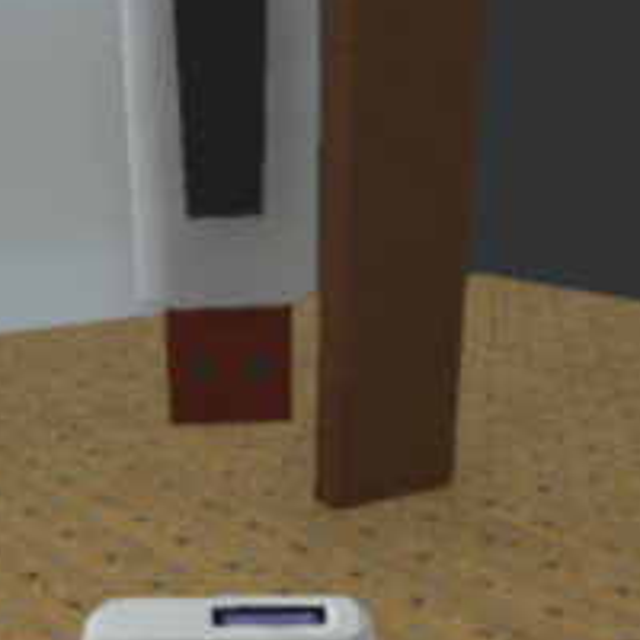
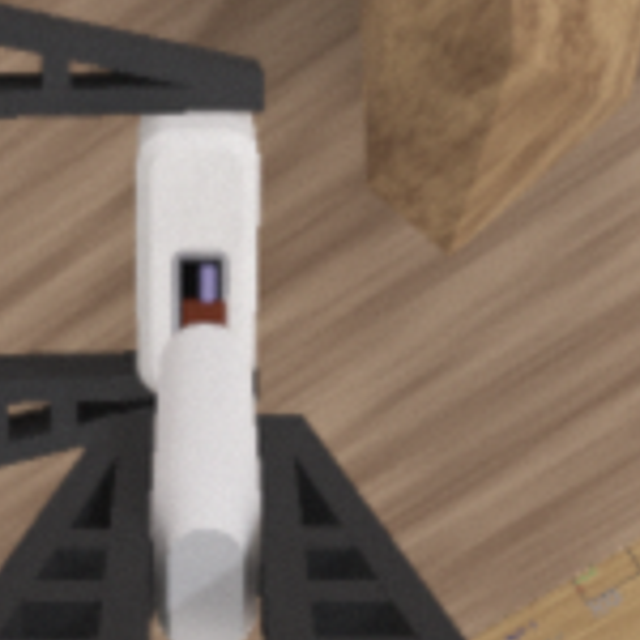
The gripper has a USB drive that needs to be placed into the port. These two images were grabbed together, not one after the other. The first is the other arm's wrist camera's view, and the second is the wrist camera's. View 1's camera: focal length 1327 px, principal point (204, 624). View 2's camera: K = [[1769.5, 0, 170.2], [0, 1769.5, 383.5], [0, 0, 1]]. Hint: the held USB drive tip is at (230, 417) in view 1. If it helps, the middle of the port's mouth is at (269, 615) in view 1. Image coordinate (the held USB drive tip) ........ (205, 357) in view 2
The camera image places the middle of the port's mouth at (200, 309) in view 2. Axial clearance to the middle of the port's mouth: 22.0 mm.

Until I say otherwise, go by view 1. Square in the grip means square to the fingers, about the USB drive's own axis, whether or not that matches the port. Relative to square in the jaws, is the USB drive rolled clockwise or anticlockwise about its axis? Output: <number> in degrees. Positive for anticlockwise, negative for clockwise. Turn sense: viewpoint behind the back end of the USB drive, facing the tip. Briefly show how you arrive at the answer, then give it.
Across its tip, its midline runs from (169, 419) to (291, 415)
Square in the fingers, that would run from (169, 419) to (291, 415)
So it's rolled about 0°
Answer: 0
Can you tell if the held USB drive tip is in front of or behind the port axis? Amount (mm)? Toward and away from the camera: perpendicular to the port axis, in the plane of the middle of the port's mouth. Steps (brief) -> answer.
View 1: tip at (230, 417), port at (269, 615)
View 2: tip at (205, 357), port at (200, 309)
Let g be the gap along the axis, d the offset away from view 1's camera, and s the offset to the right in view 1
s ≈ -3.9 mm
In view 1 it looks 19.5 mm out along the axis: 0.89 g + 0.46 d + 0.01 s = 19.5
In view 2 it looks 0.3 mm across the axis (right is positive): 1.0 d - 0.07 s = 0.3
Solving: g = 21.9 mm, d = 0.0 mm
Answer: 0.0 mm
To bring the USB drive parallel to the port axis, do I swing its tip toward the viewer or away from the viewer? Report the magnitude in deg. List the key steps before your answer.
Tip at (230, 417)
10 mm back along its center line: (228, 316)
If it were straight, that would be at (229, 316)
The difference has a component of 0.4 px toward the viewer
At about 2.78 px/mm, that's 0.4 / 2.78 = 0.1 mm
Its back end leans asin(0.1 / 10) = 1° that way, so its tip points away from the viewer
Answer: toward, 1°
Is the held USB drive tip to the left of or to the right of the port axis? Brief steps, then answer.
Tip at (230, 417), port at (269, 615)
Gap along the axis ≈ 22.0 mm
Pushed straight in, it lands at (233, 615)
Its miss has a component of 36.5 px to the left
Scale that way ≈ 9.43 px/mm
Offset = 36.5 / 9.43 = 3.9 mm
Answer: left
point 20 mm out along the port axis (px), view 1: (270, 436)
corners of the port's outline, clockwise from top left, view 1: (211, 606), (325, 604), (329, 625), (211, 627)
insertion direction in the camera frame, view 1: [0.02, 0.88, 0.47]
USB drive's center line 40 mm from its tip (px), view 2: (206, 558)
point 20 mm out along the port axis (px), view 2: (202, 385)
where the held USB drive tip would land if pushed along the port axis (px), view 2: (201, 276)
